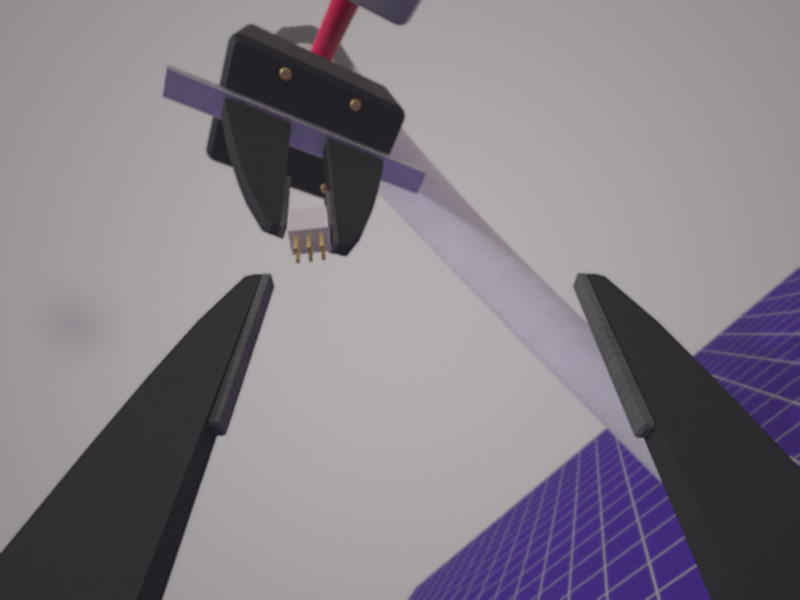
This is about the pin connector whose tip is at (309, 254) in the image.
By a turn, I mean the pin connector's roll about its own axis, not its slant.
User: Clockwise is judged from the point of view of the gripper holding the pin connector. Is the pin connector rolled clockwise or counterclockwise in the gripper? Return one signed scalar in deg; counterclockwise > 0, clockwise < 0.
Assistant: -26
